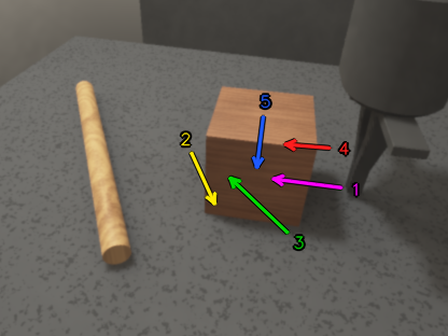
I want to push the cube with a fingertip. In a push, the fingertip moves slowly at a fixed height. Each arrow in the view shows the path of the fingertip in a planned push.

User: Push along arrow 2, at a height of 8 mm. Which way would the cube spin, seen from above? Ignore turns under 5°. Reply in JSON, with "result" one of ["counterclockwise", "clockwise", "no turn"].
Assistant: {"result": "counterclockwise"}
